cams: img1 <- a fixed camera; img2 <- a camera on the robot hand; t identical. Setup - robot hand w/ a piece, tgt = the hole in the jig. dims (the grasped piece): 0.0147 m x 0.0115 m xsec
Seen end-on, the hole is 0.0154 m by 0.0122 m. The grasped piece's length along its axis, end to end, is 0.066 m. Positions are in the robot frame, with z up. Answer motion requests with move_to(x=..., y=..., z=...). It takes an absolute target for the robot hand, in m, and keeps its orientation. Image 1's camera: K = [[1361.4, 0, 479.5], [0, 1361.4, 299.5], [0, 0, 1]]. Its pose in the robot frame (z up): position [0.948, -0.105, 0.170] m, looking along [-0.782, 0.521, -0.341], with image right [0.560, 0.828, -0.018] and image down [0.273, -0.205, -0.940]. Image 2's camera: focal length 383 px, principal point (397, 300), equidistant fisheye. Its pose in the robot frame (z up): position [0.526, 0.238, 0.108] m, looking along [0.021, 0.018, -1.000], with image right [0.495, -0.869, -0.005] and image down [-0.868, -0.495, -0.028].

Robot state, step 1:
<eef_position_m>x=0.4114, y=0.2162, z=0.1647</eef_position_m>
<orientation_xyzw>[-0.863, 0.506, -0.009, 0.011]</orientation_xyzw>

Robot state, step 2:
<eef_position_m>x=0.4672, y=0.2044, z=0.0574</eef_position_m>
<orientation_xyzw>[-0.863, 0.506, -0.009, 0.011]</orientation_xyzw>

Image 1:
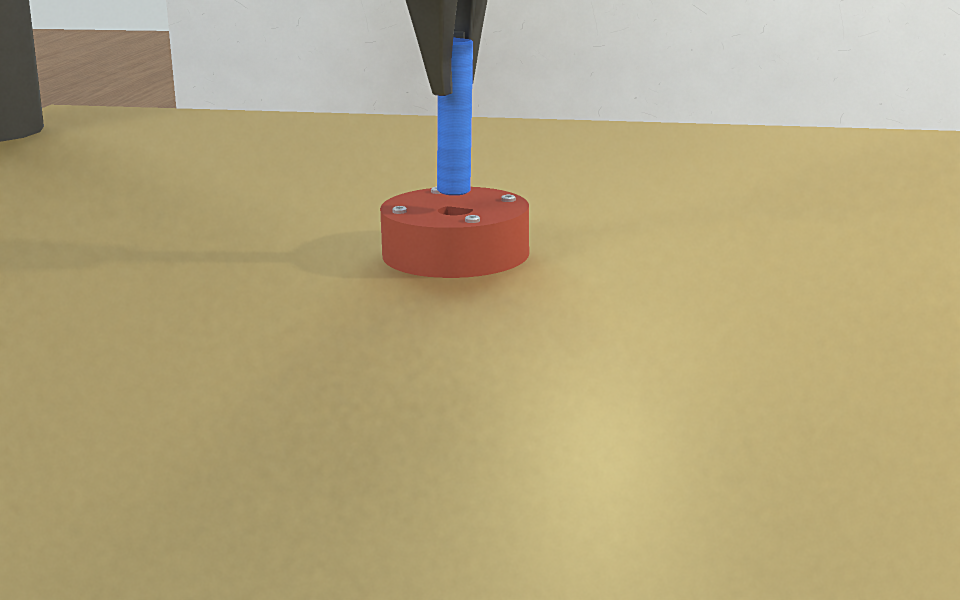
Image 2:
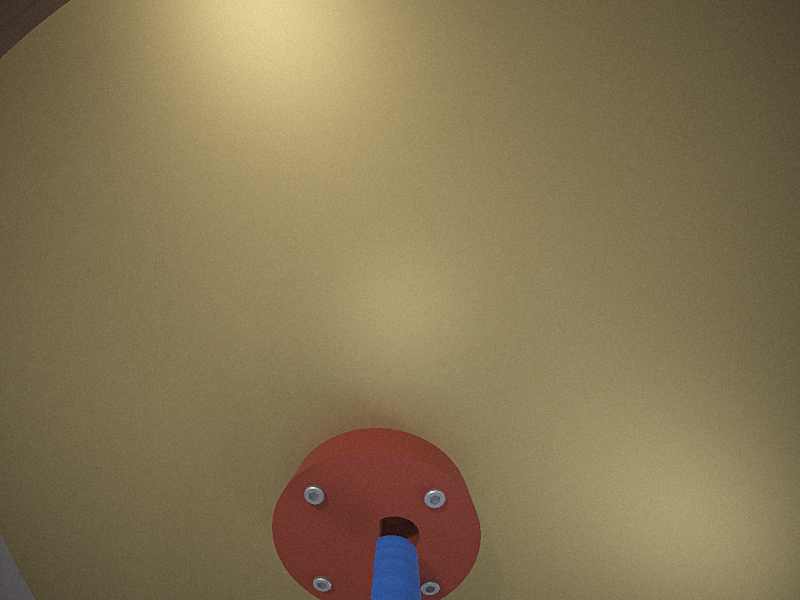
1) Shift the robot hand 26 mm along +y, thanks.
move_to(x=0.4672, y=0.2304, z=0.0574)

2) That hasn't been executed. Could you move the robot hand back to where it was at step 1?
move_to(x=0.4114, y=0.2162, z=0.1647)

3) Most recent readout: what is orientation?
[-0.863, 0.506, -0.009, 0.011]
